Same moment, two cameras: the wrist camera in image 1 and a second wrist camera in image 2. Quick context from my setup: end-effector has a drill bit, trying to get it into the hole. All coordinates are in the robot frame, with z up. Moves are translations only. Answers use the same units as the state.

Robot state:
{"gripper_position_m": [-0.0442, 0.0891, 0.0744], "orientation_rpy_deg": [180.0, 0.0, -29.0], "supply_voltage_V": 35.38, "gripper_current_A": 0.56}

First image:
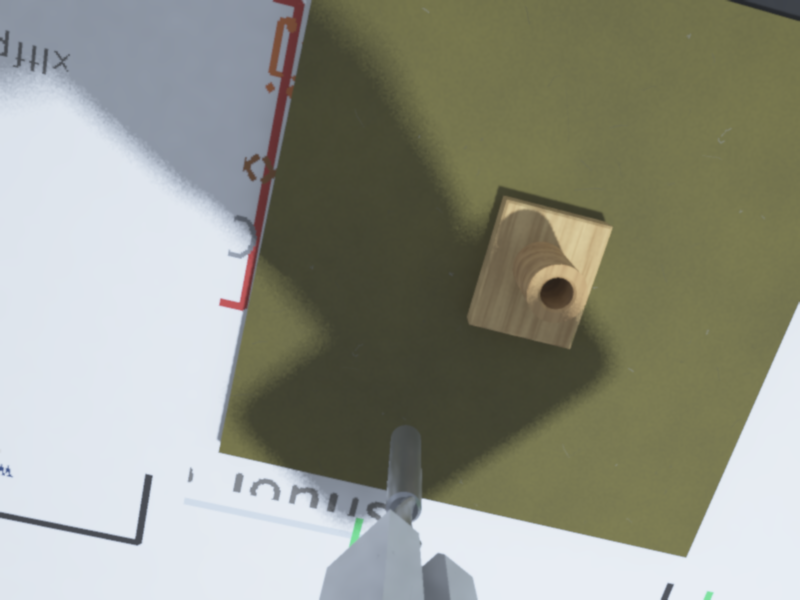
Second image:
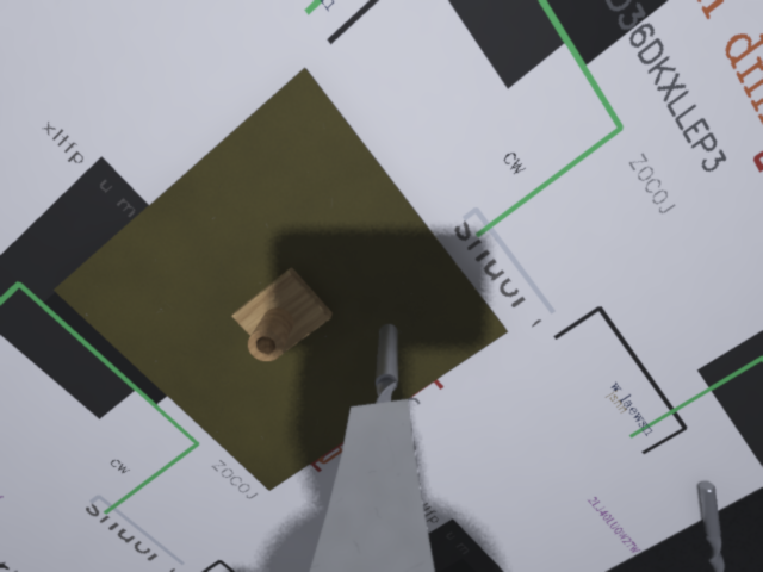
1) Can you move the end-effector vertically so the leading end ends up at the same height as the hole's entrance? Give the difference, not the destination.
[0.0000, 0.0000, -0.0015]

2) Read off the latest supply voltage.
35.38 V
